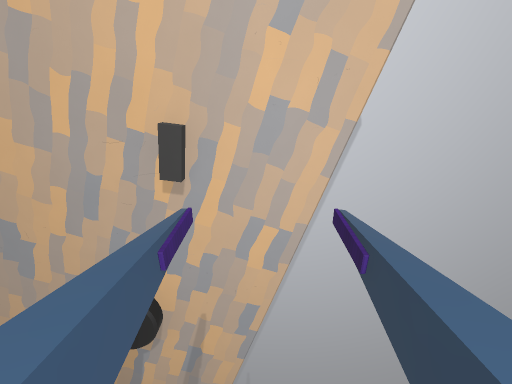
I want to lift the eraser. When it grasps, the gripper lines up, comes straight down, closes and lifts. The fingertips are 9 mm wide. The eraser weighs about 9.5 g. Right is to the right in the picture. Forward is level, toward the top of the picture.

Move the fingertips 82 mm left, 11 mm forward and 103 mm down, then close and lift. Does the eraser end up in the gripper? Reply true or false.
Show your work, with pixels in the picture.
Open fingertips: (133, 151) and (213, 152)
Their height above the table: 5 mm
Way in: clear.
The fingers overlap it by 6 mm from their tips.
Width at the pads: 20 mm
Once gripped, the pads press on it about 5° from head-on.
Weight: about 9.5 g
Center of mass: (172, 152), 1 mm horizontally from the middle of where it's gripped
The pads can hold that.
Answer: true

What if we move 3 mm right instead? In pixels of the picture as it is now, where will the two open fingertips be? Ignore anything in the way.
(197, 213) and (338, 215)

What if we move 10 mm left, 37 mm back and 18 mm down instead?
(191, 251) and (303, 253)
